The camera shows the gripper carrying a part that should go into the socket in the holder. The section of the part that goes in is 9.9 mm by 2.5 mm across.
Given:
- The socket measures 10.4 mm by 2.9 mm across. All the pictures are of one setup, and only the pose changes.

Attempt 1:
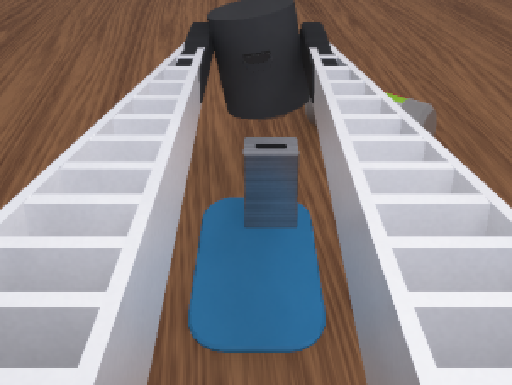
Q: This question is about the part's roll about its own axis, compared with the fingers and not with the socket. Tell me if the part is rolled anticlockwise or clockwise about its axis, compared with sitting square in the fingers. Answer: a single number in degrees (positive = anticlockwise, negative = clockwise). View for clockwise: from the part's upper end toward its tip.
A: 0

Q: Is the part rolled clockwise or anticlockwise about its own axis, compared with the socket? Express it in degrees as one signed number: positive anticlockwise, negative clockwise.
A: 0

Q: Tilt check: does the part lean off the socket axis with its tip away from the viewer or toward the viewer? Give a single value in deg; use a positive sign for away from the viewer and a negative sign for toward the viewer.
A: 1

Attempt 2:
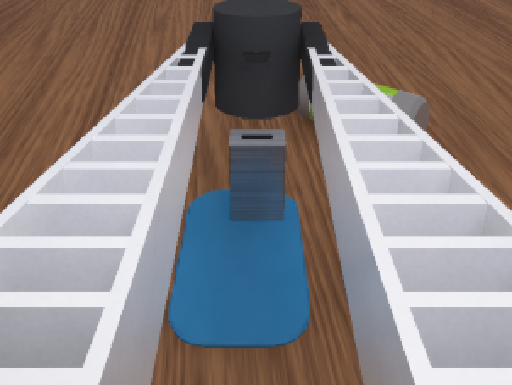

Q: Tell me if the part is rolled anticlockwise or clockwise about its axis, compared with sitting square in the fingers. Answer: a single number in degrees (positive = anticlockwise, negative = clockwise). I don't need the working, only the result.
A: 0

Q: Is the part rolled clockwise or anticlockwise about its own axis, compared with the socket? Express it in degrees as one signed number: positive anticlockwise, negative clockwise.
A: 0

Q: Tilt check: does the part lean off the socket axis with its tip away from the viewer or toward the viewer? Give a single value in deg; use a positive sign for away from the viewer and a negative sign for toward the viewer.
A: 0

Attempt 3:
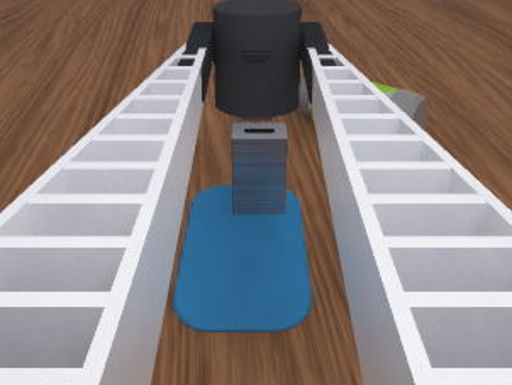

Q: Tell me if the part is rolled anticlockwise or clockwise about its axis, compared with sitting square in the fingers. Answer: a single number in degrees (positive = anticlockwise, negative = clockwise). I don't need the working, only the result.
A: 0

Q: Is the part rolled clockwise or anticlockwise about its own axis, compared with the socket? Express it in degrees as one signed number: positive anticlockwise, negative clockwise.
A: 0

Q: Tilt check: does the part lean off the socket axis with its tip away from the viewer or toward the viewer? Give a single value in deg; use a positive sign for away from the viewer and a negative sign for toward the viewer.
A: 0

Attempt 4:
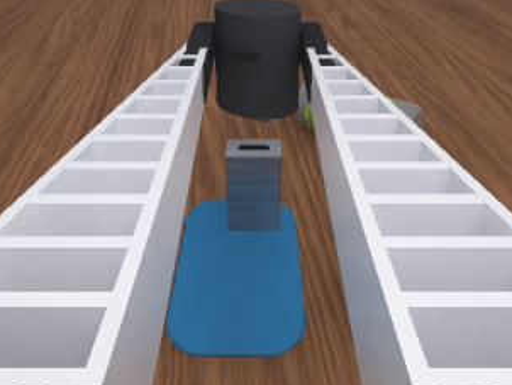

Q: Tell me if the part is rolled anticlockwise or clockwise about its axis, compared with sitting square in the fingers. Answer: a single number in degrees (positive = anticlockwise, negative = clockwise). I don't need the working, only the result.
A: -18

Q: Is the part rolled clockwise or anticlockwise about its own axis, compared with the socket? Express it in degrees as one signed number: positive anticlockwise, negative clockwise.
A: -18

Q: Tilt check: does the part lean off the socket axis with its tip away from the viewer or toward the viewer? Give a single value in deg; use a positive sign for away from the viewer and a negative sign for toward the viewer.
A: 0
